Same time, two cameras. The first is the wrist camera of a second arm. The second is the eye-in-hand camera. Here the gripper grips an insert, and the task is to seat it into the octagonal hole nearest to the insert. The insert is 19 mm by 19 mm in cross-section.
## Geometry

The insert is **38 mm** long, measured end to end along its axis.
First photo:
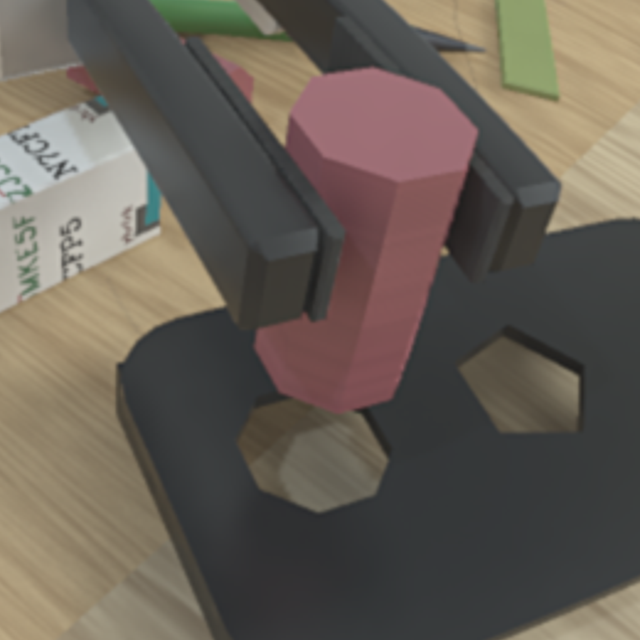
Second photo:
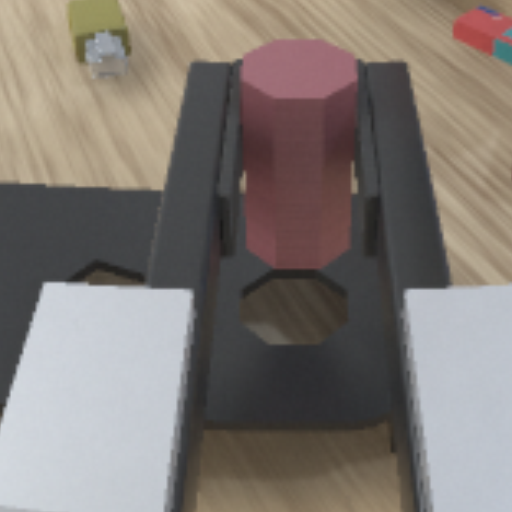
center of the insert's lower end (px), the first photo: (332, 352)
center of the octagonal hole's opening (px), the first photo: (314, 444)
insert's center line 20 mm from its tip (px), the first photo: (358, 240)
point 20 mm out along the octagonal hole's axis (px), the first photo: (338, 355)
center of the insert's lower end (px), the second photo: (297, 234)
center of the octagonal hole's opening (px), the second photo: (293, 305)
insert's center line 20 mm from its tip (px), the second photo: (298, 151)
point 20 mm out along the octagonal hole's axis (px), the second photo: (293, 234)
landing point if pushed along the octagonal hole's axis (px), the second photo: (297, 307)
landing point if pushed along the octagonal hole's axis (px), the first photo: (308, 443)
